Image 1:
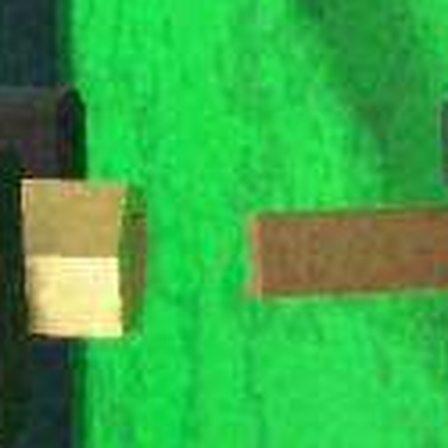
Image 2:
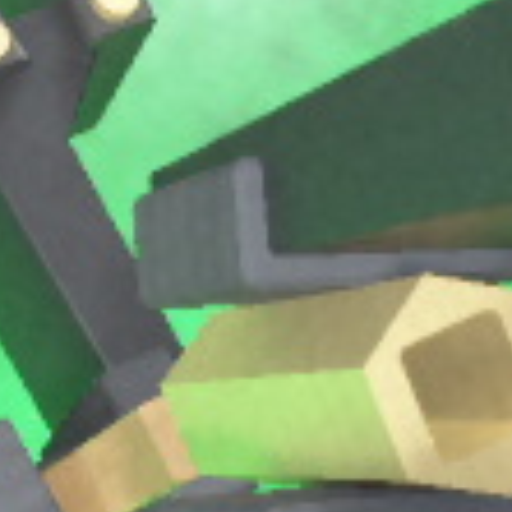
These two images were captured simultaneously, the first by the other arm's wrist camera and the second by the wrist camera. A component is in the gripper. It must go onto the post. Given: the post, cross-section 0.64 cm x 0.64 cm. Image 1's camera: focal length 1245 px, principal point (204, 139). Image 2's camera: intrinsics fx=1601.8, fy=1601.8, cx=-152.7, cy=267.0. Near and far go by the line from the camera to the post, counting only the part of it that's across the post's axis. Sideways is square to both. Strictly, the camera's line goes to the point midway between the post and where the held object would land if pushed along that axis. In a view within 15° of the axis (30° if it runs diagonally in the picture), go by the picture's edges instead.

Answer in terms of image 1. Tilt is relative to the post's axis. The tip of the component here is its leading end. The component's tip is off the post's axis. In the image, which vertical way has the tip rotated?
Down
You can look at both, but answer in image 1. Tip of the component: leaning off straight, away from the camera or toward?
Toward
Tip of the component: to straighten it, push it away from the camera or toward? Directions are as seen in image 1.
Away
